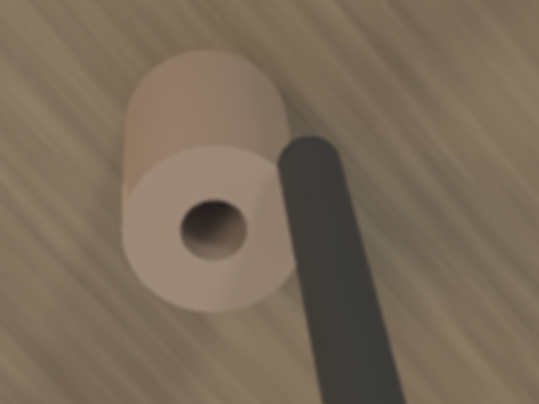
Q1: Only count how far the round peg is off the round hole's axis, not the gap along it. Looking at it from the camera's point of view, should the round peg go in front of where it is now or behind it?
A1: behind
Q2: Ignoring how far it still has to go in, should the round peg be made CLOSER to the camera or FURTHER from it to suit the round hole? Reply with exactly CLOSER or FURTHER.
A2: FURTHER
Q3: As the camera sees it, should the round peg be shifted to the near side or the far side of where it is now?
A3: the far side
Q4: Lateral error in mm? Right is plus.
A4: 7.4 mm
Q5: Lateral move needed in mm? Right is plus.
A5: -7.4 mm
